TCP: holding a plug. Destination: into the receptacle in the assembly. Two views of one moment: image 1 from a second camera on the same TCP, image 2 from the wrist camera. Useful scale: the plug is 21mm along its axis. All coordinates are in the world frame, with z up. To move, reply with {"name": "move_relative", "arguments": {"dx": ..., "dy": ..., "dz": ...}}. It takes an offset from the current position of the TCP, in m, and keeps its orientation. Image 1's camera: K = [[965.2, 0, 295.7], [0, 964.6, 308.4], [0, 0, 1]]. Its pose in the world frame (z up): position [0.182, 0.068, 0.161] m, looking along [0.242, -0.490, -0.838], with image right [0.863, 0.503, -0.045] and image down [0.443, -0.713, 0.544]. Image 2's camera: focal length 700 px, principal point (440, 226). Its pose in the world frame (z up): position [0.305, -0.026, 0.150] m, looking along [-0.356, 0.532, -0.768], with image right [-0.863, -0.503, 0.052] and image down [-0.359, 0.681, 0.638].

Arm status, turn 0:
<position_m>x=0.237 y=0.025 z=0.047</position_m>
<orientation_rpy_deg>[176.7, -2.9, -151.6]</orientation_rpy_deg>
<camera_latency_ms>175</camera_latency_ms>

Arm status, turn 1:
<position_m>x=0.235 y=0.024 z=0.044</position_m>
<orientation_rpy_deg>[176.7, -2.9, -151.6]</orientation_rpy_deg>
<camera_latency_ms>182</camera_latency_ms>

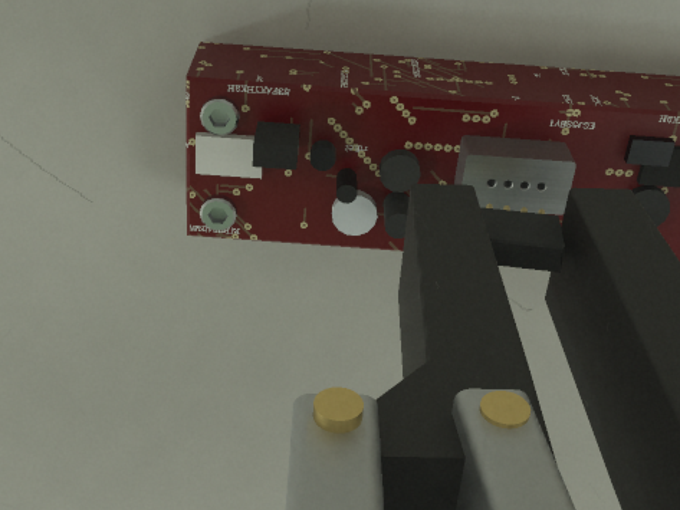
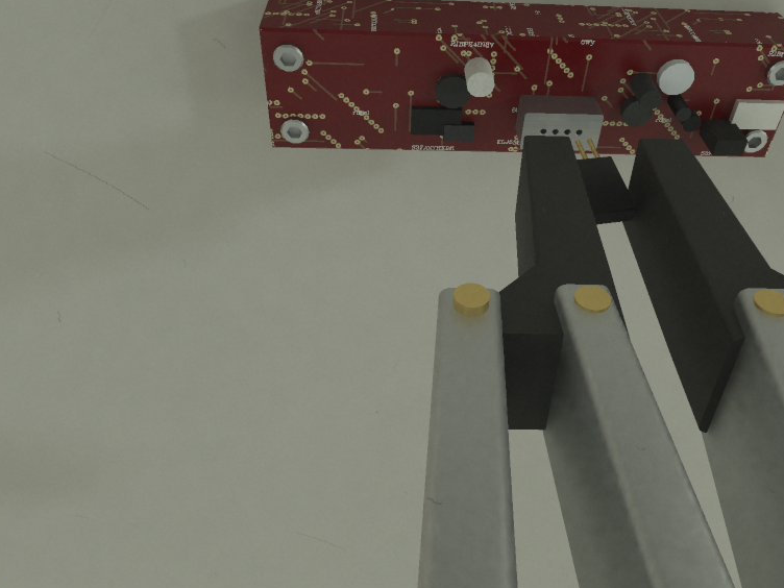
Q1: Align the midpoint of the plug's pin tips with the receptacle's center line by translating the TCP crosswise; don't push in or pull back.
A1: {"name": "move_relative", "arguments": {"dx": 0.000, "dy": 0.001, "dz": 0.000}}

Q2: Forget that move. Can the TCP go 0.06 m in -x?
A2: {"name": "move_relative", "arguments": {"dx": -0.060, "dy": 0.000, "dz": 0.000}}
